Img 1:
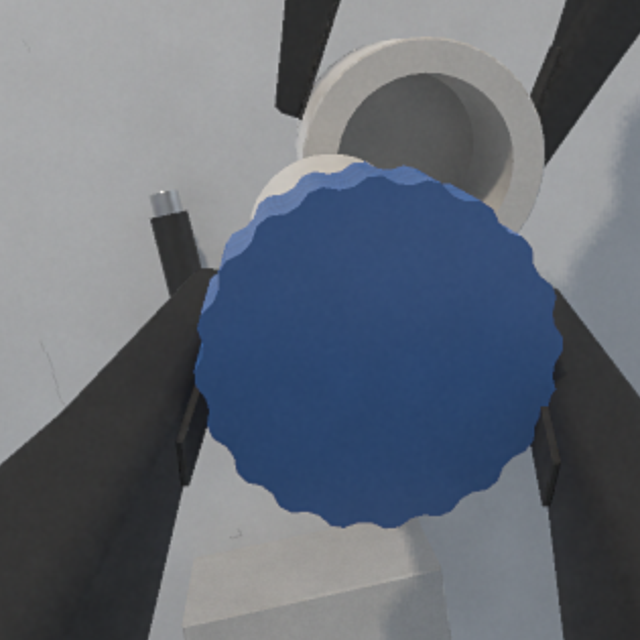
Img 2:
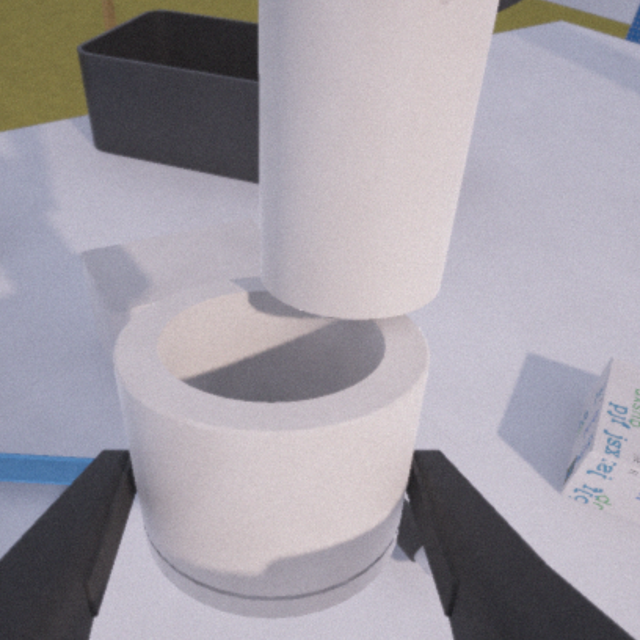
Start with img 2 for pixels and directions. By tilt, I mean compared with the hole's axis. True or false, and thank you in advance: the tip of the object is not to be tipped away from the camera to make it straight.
True
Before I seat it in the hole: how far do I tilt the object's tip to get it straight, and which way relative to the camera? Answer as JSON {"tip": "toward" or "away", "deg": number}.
{"tip": "toward", "deg": 2}
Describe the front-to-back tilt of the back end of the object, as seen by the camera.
Leaning toward the camera
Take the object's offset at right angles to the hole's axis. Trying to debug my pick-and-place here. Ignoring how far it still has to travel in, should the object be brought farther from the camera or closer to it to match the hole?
Closer
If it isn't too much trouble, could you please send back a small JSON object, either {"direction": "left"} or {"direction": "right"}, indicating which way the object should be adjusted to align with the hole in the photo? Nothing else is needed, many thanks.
{"direction": "left"}
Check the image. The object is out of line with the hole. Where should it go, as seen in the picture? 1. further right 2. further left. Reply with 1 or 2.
2
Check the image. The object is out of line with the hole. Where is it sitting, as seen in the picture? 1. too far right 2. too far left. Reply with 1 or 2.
1
